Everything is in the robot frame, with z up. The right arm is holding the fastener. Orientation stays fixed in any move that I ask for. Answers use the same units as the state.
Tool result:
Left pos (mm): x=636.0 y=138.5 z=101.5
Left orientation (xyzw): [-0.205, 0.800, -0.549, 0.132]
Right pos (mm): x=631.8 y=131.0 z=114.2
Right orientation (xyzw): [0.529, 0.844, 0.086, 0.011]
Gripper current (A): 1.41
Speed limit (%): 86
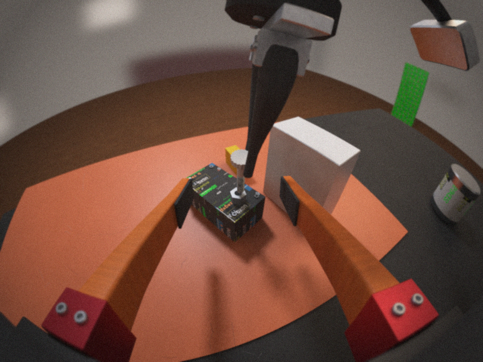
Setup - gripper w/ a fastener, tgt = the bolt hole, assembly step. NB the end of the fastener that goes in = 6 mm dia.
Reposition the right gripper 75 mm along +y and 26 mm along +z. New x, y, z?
x=631.8 y=206.0 z=140.2
